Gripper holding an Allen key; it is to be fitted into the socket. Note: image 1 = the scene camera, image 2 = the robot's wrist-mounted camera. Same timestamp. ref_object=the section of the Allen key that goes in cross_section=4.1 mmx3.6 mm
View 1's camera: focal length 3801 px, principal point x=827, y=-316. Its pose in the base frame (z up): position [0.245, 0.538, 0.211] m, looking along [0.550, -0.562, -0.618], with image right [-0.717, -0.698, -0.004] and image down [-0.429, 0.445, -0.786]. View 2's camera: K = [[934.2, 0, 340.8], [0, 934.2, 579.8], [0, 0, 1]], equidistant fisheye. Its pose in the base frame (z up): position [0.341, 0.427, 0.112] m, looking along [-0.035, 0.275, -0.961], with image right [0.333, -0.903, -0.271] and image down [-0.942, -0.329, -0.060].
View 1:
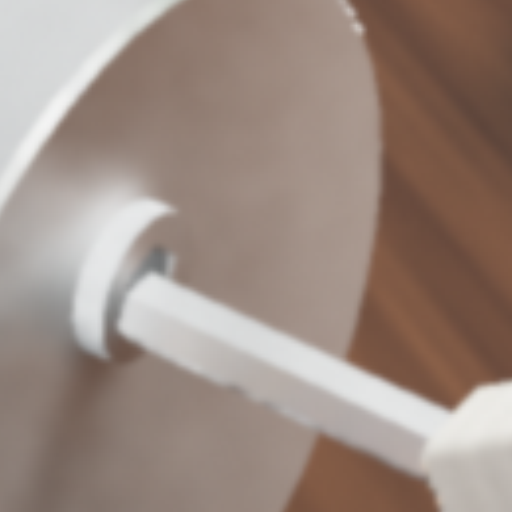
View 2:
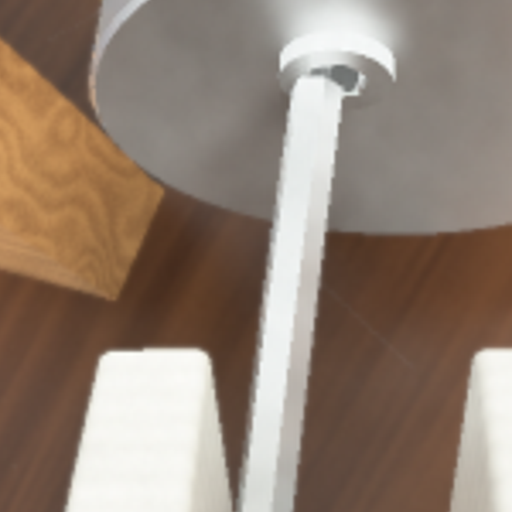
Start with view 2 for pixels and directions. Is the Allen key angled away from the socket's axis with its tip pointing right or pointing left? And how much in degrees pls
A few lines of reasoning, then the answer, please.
Tip at x=318, y=86
30 mm back along its center line: x=271, y=450
If it were straight, that would be at x=298, y=450
The difference has a component of 27.6 px left
At about 14.11 px/mm, that's 27.6 / 14.11 = 2.0 mm
Its back end leans asin(2.0 / 30) = 4° that way, so its tip points right
So: Right, 4°
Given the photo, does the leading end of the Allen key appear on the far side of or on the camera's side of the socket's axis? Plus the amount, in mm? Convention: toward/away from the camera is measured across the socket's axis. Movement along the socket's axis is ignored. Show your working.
View 2: tip at x=318, y=86, socket at x=336, y=81
View 1: tip at x=137, y=305, socket at x=148, y=287
Let g be the gap along the axis, d the offset away from view 2's camera, and s the offset to the right in view 2
s ≈ -1.4 mm
In view 2 it looks 0.5 mm out along the axis: 0.83 g + 0.55 d + 0.01 s = 0.5
In view 1 it looks 1.2 mm across the axis (down is positive): 0.81 d - 0.59 s = 1.2
Solving: g = 0.3 mm, d = 0.5 mm
So: Far side, 0.5 mm
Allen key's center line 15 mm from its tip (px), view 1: x=355, y=408
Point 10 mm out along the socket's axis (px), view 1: x=298, y=345
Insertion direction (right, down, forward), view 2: [0.04, -1.00, 0.05]
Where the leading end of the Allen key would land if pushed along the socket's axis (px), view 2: x=318, y=83
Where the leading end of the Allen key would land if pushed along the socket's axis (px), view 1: x=133, y=303
